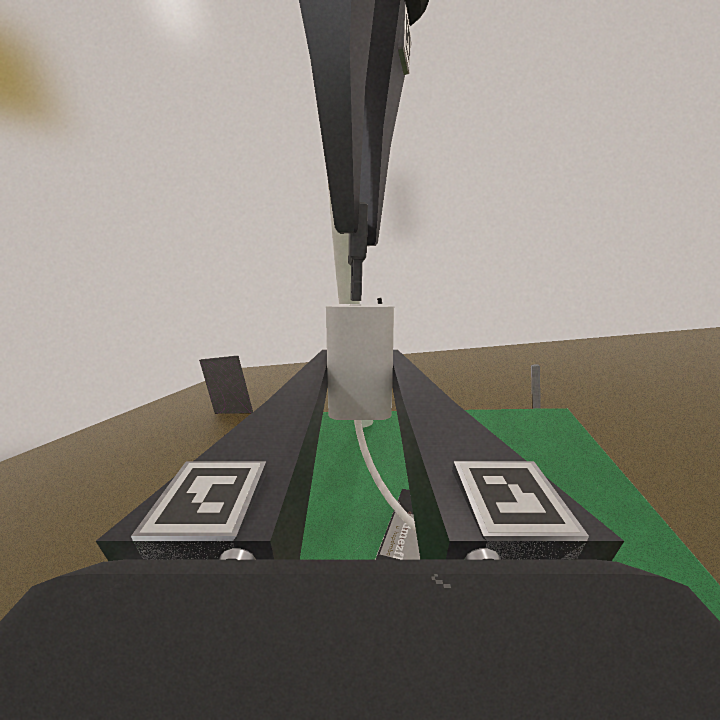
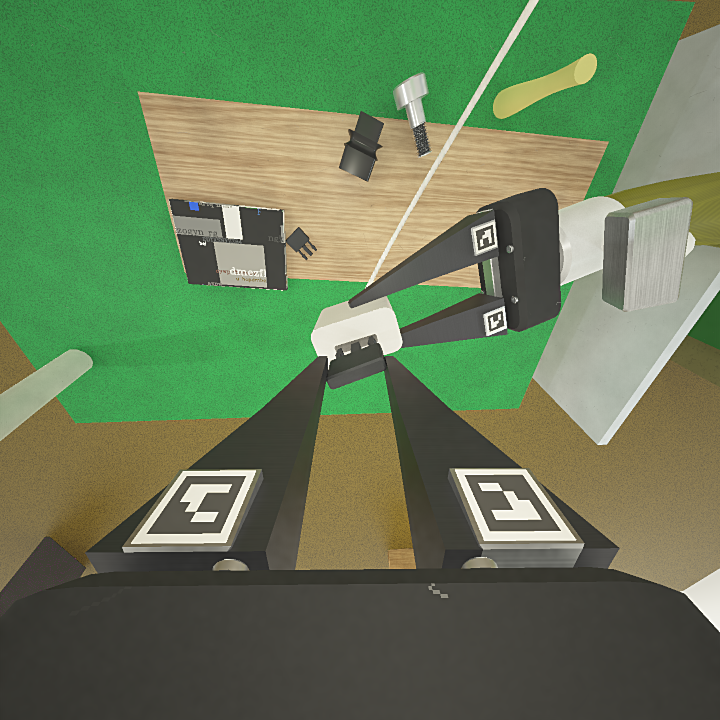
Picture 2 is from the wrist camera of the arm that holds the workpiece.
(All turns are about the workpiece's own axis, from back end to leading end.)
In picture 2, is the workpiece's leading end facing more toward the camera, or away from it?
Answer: away
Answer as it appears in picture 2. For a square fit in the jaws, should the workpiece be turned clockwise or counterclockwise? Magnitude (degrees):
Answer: 23 deg clockwise
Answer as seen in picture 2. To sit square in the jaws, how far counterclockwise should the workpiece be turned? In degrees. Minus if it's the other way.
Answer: -23
